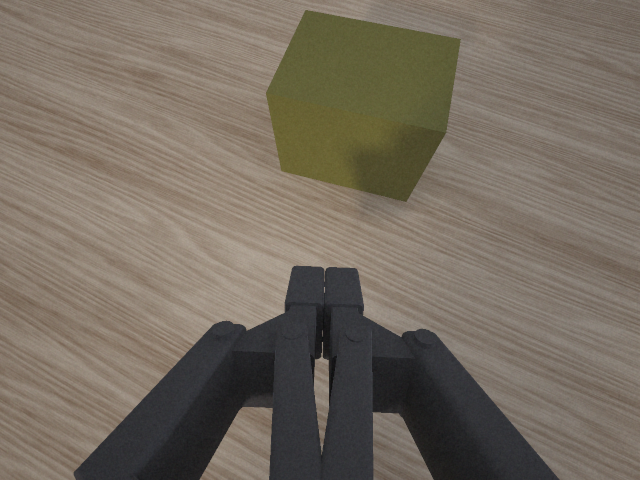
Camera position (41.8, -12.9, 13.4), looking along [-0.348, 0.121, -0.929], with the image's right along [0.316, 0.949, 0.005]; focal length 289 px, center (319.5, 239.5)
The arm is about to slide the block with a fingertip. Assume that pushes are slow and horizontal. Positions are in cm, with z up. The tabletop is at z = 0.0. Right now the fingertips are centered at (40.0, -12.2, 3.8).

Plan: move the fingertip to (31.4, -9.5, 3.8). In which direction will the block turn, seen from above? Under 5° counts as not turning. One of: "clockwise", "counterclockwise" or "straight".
clockwise

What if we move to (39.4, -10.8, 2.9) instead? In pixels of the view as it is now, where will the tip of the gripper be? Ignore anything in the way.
(352, 272)

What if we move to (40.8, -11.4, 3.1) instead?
(351, 313)
